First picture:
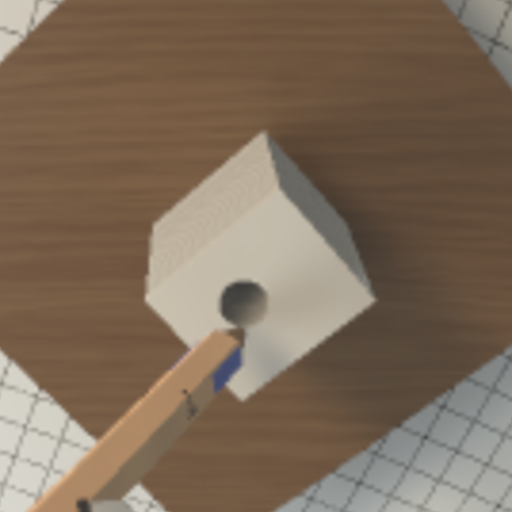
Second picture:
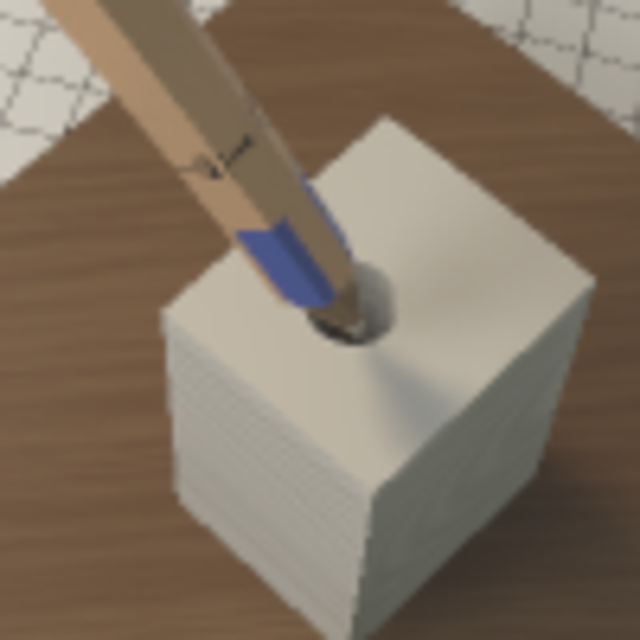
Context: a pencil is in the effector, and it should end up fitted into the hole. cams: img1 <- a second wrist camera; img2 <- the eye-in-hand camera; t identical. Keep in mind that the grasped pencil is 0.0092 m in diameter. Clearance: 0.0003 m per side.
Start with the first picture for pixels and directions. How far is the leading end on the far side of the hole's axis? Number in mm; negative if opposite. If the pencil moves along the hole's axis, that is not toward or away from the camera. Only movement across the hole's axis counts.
+4.3

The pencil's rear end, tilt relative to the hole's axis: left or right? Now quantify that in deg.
22° left

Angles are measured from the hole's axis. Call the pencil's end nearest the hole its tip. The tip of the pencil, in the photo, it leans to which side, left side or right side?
right
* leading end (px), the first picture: (244, 327)
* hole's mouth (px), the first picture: (244, 304)
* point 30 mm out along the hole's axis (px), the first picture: (251, 374)
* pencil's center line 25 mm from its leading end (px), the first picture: (196, 378)
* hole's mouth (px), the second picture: (351, 302)
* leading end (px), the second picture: (358, 333)
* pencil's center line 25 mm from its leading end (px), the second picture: (264, 201)
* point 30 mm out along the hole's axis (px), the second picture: (366, 124)
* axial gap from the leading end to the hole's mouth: 1.3 mm
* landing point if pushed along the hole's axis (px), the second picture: (357, 339)
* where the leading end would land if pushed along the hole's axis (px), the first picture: (244, 324)

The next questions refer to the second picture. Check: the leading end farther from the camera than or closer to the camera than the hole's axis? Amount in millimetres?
4.2 mm closer
